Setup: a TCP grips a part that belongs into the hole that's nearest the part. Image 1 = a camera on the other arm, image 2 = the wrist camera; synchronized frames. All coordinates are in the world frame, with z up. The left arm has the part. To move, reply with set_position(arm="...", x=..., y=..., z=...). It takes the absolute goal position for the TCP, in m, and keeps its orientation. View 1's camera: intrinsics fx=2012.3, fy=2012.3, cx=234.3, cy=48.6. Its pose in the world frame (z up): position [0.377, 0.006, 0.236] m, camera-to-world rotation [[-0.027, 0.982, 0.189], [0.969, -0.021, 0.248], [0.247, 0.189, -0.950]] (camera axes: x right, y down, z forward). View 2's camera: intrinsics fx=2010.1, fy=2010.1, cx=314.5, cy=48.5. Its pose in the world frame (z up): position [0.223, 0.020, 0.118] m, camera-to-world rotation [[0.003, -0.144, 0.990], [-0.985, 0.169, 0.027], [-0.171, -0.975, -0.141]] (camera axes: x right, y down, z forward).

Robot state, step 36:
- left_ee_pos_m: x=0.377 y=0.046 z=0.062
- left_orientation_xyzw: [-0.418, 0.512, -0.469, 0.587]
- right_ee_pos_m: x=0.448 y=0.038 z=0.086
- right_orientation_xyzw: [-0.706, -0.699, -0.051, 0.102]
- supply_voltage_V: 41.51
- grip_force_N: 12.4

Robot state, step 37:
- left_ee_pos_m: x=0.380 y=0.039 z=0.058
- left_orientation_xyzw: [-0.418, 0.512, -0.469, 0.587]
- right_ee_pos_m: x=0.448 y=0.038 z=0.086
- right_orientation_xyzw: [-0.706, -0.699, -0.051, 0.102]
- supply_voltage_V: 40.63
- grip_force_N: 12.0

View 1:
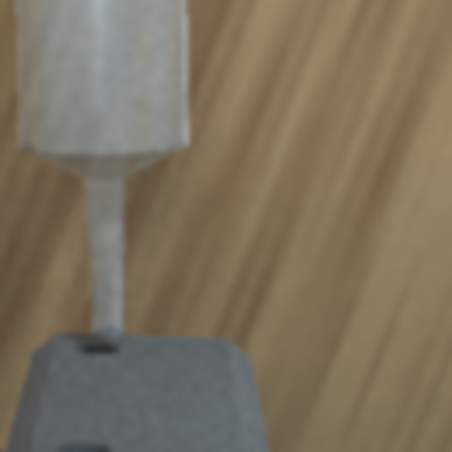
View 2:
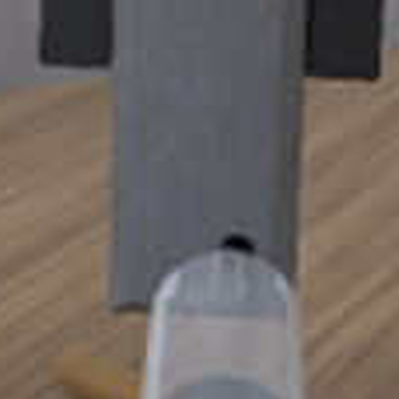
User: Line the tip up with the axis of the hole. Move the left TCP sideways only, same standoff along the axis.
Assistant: set_position(arm="left", x=0.380, y=0.038, z=0.058)
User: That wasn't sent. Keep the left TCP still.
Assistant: set_position(arm="left", x=0.380, y=0.039, z=0.058)
